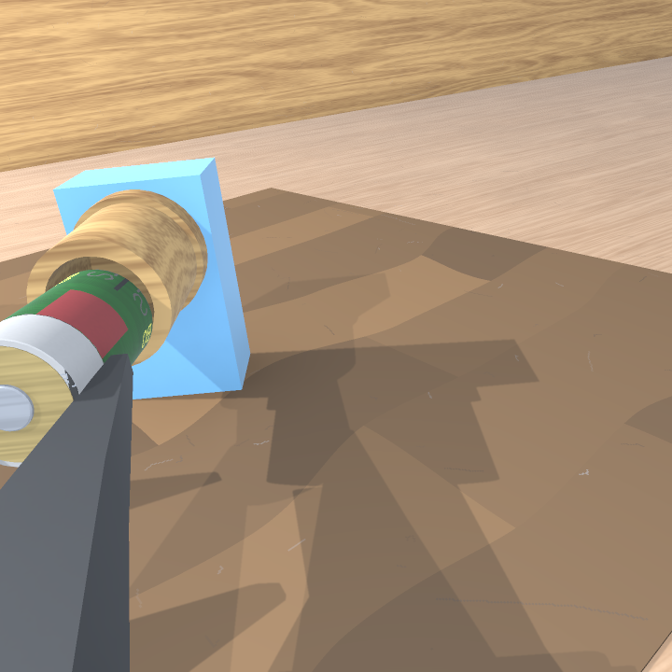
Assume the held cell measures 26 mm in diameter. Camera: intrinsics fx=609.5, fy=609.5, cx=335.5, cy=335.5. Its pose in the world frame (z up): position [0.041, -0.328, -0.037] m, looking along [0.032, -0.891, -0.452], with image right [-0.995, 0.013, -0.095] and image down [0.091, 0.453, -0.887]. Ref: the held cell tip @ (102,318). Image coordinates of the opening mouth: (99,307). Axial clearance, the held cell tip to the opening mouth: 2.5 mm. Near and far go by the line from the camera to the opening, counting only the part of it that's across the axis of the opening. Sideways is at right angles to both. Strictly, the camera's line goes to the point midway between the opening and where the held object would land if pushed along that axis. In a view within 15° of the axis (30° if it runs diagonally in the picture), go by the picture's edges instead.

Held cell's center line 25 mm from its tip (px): (63,354)
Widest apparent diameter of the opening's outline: 114 px
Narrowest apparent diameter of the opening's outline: 93 px
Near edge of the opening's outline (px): (129,269)
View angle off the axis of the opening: 31°
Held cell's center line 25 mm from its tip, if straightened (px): (65,366)
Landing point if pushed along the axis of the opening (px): (105,314)
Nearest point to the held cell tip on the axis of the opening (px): (96,311)
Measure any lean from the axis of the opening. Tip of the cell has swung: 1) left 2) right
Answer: 2
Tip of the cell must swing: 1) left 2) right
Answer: 1
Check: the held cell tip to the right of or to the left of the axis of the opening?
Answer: Right
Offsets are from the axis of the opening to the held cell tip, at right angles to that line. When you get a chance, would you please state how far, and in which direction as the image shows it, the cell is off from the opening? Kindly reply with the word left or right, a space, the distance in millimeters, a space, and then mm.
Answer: right 2.1 mm
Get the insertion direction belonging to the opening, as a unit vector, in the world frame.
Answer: [0.00, -1.00, 0.00]
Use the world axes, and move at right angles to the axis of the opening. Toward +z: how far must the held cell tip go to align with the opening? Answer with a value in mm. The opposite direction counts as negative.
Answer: 2.0
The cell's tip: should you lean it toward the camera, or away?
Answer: toward
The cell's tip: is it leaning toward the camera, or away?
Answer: away
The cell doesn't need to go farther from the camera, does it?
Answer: No, it doesn't.
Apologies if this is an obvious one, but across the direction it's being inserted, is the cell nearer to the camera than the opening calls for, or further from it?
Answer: further
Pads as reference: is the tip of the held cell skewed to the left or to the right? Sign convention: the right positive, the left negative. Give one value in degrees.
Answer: -2
